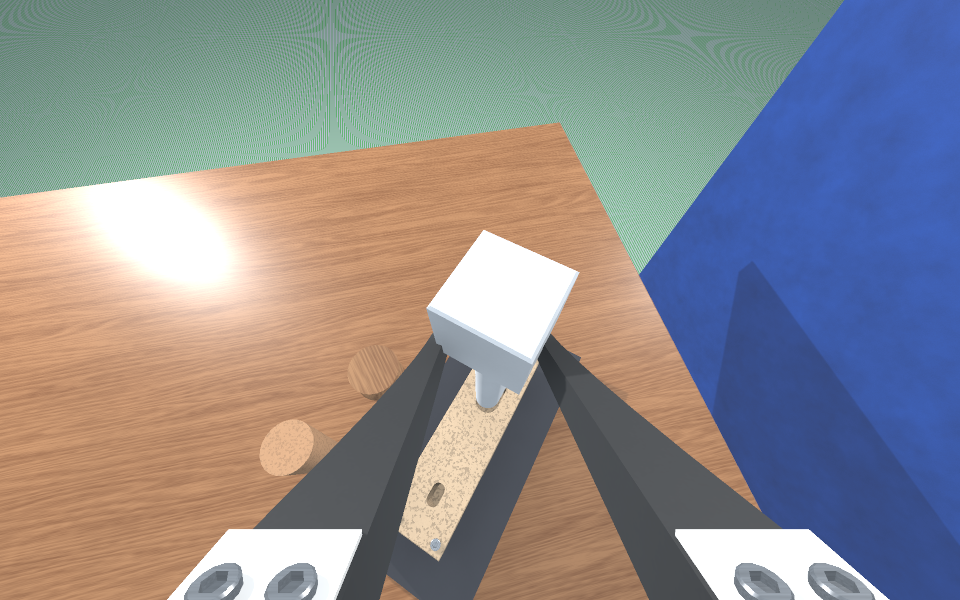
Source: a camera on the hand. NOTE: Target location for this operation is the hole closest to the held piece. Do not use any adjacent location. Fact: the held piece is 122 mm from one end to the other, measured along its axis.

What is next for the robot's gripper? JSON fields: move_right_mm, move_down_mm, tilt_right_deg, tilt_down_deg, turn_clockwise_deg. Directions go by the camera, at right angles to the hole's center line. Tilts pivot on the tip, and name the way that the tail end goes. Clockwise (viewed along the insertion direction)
{"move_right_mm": 0.0, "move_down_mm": 0.0, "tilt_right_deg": 0, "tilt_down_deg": 0, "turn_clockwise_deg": 0}
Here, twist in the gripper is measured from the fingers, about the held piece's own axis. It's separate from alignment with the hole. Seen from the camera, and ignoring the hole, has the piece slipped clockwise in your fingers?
Yes
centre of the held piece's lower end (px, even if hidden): (491,388)
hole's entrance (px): (491,393)
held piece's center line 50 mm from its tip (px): (495,362)
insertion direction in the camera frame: [0.00, 0.48, 0.88]
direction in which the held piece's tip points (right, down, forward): [0.00, 0.49, 0.87]
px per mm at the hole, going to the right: 1.5
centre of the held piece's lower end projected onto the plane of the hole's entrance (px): (491,393)
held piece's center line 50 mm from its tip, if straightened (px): (495,363)
